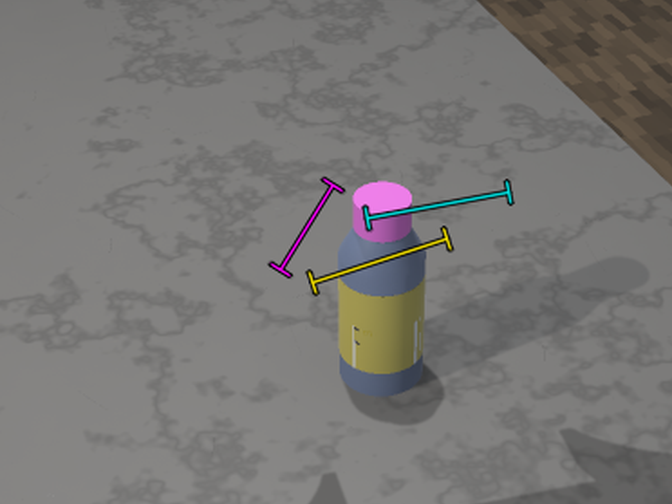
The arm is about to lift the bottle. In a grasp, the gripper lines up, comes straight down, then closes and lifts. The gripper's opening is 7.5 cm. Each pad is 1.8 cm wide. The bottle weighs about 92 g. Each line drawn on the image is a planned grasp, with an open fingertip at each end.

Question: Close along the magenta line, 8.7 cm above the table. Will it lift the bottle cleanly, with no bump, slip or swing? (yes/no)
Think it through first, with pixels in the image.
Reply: Open fingertips: (280, 269) and (333, 185)
Way in: clear.
Between the pads: nothing. They close 1.2 cm to the side of it.
Answer: no
